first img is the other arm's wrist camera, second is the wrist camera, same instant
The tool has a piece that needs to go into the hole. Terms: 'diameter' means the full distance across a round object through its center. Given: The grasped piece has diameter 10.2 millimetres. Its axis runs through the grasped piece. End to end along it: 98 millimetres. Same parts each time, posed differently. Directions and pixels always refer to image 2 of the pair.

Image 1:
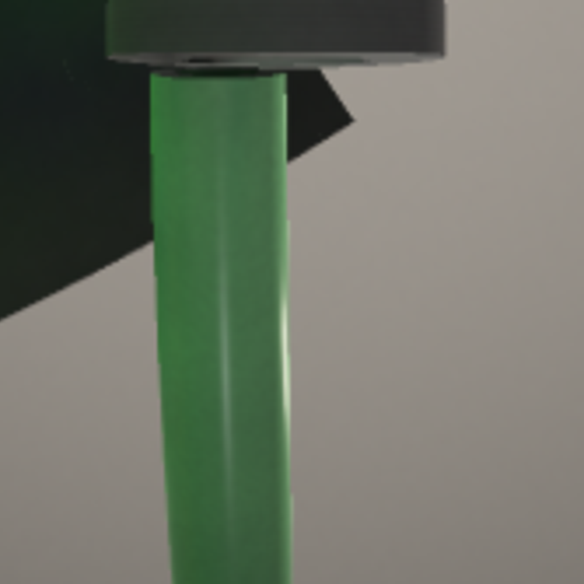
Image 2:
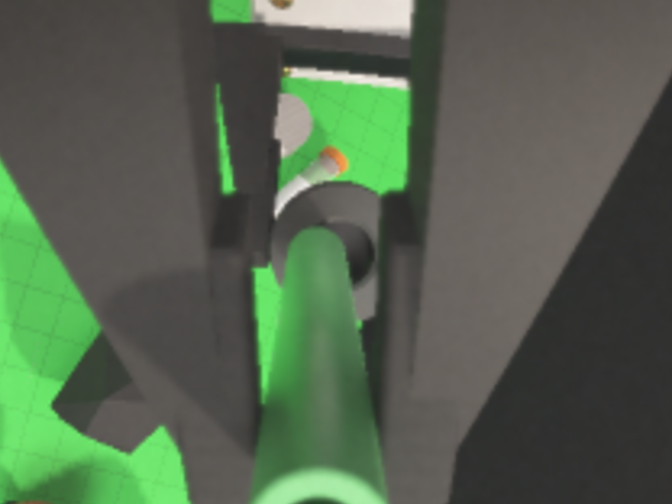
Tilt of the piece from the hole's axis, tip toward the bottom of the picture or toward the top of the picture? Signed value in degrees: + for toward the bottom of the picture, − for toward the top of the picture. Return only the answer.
-8
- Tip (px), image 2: (316, 255)

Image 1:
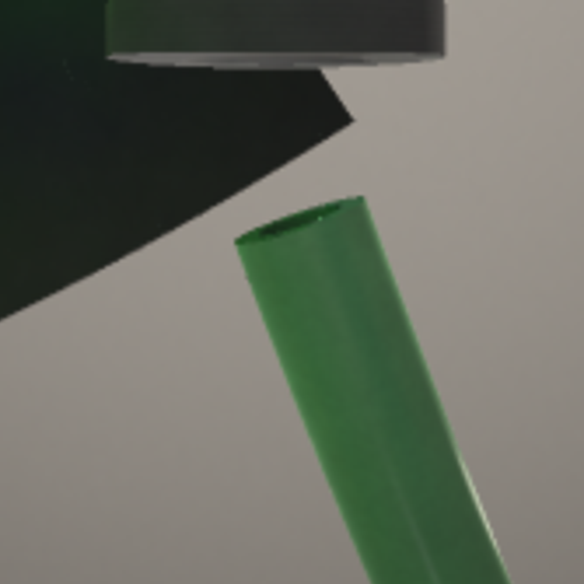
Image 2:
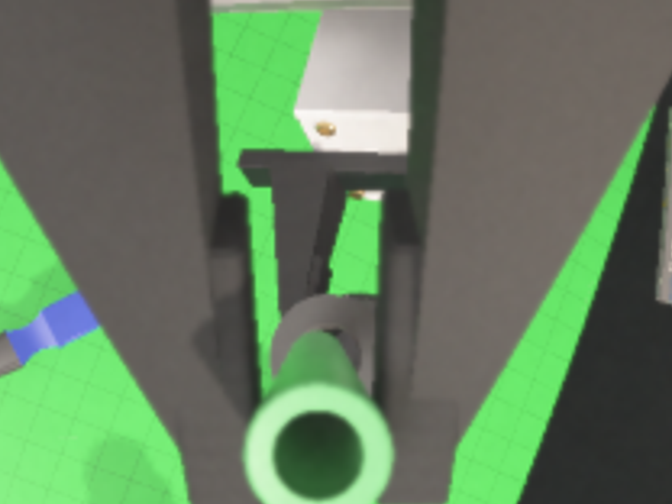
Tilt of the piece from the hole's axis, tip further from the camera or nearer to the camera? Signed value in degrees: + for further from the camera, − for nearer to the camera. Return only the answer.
19
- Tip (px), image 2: (316, 358)
